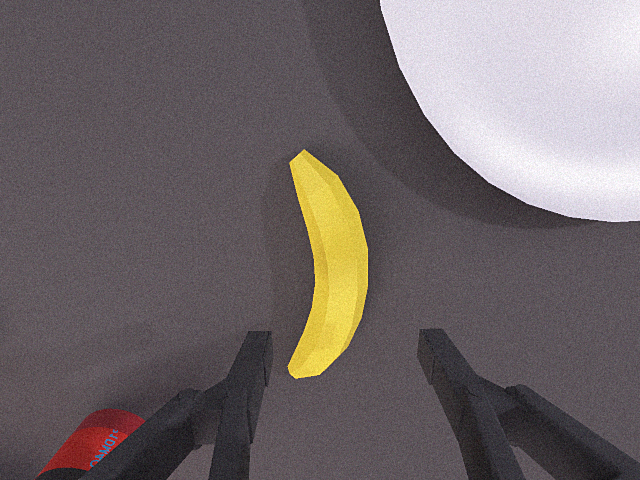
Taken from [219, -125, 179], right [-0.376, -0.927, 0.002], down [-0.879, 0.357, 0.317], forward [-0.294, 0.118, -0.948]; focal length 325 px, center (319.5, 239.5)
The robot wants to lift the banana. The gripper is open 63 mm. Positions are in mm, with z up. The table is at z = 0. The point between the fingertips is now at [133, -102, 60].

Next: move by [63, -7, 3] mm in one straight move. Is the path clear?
Yes
